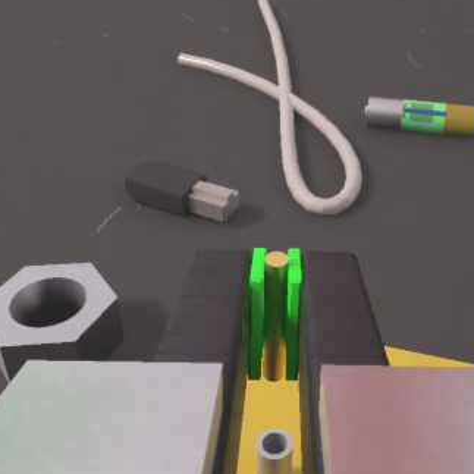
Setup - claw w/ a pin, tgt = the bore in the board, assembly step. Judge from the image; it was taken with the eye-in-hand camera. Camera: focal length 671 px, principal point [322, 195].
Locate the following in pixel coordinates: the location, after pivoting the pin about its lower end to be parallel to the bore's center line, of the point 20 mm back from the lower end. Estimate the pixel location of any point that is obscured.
[274, 303]
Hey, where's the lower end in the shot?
[273, 373]
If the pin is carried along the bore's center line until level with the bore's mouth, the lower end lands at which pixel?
[272, 430]
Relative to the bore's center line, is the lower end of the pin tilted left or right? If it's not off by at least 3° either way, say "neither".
neither
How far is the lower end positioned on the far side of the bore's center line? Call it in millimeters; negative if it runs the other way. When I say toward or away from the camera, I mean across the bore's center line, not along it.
3.4
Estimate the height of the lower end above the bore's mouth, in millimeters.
18.9
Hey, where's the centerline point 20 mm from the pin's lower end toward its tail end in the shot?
[275, 303]
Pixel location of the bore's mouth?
[274, 443]
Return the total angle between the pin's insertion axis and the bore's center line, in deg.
0
